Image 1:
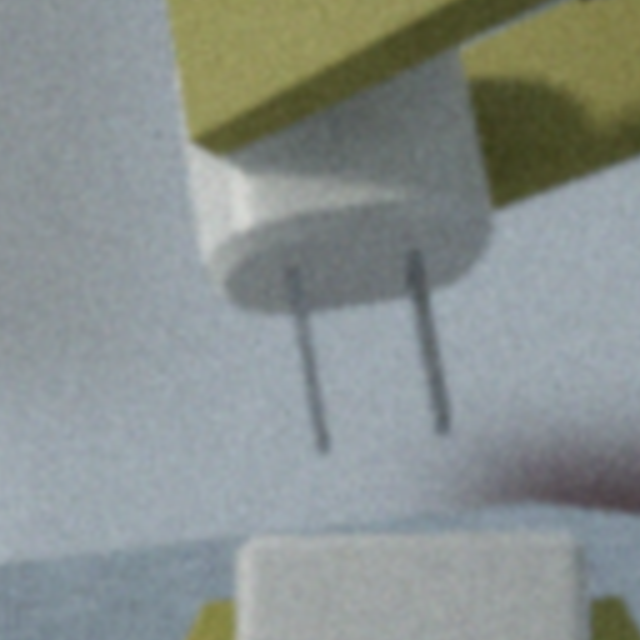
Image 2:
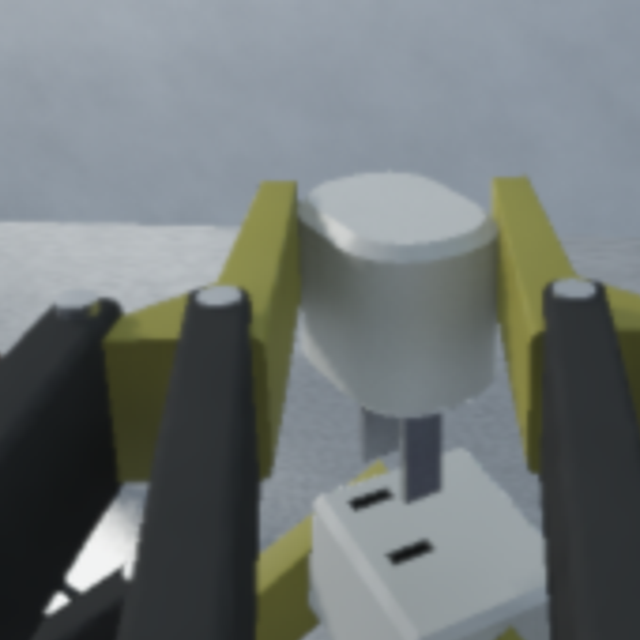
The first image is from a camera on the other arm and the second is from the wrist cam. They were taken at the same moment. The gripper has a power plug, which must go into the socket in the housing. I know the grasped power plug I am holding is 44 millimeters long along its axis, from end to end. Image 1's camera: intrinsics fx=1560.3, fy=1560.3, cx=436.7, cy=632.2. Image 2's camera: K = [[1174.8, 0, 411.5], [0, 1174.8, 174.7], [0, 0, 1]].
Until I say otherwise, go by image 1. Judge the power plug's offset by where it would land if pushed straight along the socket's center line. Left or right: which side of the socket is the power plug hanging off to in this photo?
right

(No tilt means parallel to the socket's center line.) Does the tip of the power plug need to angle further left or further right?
Further left

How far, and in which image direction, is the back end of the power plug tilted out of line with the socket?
9° to the left
